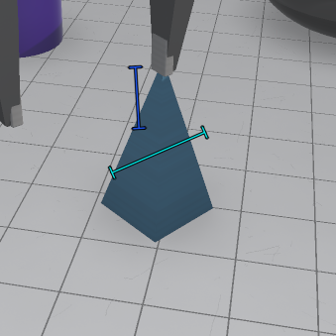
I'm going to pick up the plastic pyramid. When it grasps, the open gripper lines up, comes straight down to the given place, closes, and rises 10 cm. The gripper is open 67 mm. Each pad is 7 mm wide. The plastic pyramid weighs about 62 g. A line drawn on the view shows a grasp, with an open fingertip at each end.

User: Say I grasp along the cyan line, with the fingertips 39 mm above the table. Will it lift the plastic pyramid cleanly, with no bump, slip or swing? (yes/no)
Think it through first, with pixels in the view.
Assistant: Open fingertips: (112, 172) and (204, 132)
Way in: clear.
The fingers overlap it by 52 mm from their tips.
Width at the pads: 27 mm
Once gripped, the pads press on it about 15° from head-on.
Weight: about 62 g
Center of mass: (158, 172), 1 mm horizontally from the middle of where it's gripped
The pads can hold that.
Answer: yes
